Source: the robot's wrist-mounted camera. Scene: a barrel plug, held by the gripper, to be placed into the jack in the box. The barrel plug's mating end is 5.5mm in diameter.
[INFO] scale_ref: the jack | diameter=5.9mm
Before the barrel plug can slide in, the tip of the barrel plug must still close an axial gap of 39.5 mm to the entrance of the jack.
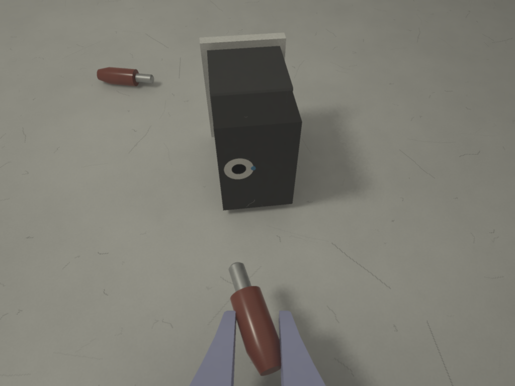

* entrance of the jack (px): (238, 169)
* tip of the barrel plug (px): (235, 265)
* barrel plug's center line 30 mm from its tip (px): (265, 353)
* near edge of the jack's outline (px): (238, 163)
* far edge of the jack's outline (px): (239, 174)
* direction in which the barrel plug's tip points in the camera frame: [-0.32, -0.73, 0.60]
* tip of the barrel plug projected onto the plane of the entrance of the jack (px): (227, 179)
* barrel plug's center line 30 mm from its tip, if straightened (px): (244, 357)

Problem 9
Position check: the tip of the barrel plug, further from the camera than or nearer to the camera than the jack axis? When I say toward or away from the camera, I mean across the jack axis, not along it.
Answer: further

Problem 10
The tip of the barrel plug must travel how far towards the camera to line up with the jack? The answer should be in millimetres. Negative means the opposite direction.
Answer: 5.3

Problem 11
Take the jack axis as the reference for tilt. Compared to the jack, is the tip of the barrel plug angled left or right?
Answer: Left.
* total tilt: 12°
